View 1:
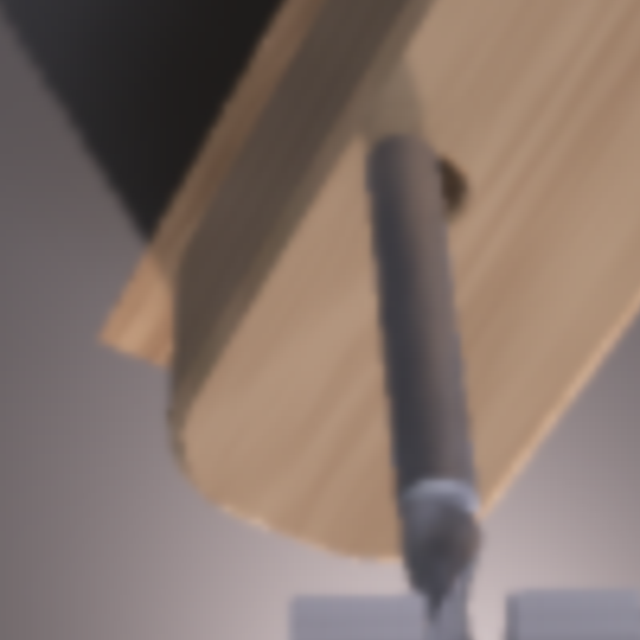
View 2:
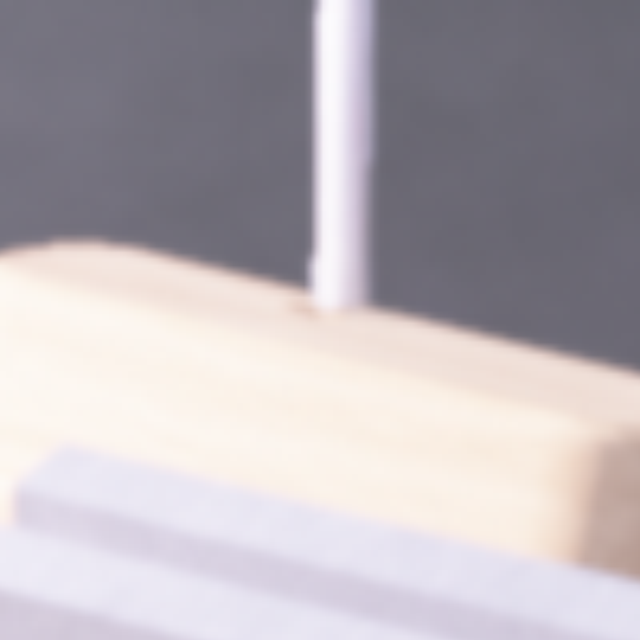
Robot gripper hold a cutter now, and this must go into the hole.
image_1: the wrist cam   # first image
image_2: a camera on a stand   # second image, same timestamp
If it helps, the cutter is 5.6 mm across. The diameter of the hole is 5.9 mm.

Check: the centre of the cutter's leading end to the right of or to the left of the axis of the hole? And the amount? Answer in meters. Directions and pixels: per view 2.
right, 0.0032 m
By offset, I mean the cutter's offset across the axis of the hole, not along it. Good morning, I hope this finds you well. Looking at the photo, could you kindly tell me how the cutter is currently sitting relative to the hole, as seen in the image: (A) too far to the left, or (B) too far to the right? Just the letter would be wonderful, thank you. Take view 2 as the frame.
B
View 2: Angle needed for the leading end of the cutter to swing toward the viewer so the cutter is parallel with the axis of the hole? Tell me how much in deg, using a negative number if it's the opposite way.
2
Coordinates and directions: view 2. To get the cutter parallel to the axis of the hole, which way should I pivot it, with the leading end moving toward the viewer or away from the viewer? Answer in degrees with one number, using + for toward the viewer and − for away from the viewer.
2
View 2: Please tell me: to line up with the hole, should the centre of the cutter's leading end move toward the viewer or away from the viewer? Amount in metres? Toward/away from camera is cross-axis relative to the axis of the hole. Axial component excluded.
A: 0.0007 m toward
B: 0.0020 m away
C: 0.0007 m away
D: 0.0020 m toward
D
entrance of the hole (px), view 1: [427, 191]
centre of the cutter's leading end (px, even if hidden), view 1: [400, 158]
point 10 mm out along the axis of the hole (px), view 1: [433, 267]
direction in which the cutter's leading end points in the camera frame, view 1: [-0.09, -0.82, 0.56]
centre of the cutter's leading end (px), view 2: [342, 306]
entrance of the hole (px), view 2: [313, 310]
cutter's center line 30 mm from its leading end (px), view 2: [346, 36]
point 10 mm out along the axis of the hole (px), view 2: [327, 221]
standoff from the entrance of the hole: 0.0004 m
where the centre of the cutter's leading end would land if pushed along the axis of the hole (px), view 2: [341, 310]
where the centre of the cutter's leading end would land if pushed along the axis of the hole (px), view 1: [400, 155]
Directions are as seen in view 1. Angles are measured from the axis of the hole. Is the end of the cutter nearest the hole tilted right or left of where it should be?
left
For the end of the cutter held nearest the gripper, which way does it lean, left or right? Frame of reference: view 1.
right
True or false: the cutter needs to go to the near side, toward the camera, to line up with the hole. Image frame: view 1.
False
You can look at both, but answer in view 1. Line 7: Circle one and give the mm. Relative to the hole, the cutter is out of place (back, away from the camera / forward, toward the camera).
Forward, toward the camera, 3.3 mm
